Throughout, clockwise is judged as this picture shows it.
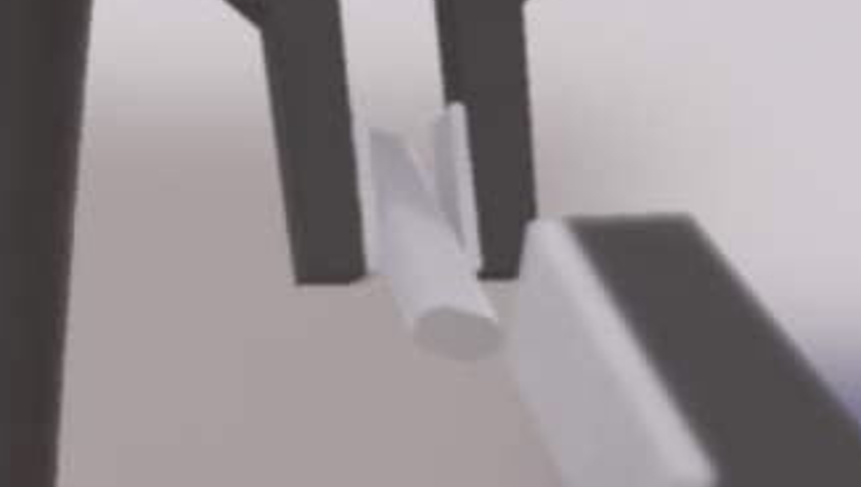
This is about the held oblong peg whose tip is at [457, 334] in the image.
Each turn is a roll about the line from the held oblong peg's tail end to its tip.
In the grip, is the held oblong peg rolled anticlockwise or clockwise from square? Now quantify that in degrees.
clockwise, 19°
